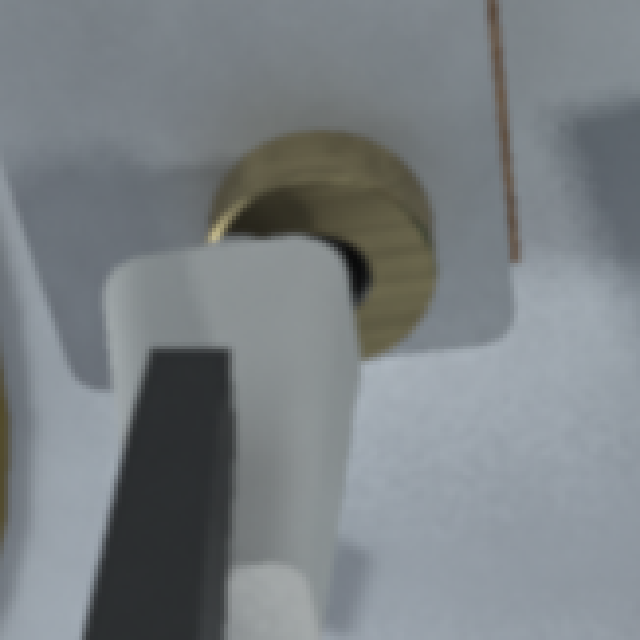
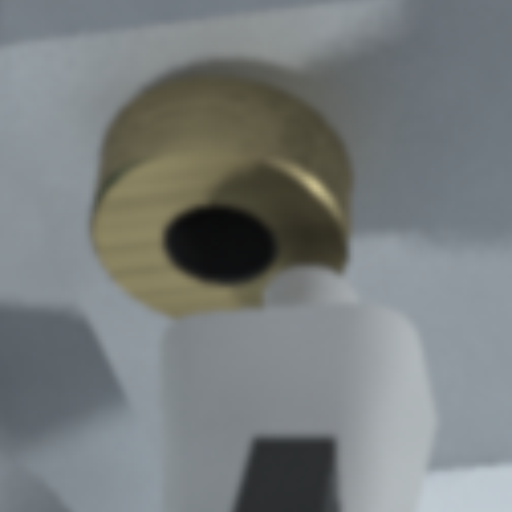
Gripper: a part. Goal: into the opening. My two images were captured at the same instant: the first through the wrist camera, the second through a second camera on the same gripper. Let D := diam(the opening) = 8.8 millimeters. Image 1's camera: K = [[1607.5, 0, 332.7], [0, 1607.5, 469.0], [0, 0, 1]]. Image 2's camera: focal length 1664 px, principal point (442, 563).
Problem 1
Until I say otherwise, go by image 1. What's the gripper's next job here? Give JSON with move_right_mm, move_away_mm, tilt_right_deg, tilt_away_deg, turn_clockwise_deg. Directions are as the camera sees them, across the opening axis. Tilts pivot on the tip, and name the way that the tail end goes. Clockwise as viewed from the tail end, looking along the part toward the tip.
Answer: {"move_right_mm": 7.6, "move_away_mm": 2.5, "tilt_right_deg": -2, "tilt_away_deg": -1, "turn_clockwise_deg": 0}
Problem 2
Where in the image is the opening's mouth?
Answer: (320, 278)
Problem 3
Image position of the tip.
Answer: (236, 269)
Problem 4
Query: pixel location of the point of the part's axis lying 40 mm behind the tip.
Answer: (230, 599)
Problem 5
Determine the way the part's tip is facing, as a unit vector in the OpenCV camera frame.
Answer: [-0.03, -0.67, 0.74]
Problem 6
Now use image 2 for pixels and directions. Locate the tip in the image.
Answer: (311, 297)
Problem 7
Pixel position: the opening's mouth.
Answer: (220, 246)
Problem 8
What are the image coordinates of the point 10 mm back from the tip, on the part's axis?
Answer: (301, 391)
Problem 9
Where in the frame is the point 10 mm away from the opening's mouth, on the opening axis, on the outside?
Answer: (210, 339)
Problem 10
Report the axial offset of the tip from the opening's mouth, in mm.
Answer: 3 mm
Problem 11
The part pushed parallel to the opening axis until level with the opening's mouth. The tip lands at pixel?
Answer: (312, 271)
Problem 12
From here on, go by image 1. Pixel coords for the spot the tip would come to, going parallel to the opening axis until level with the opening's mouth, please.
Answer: (238, 251)
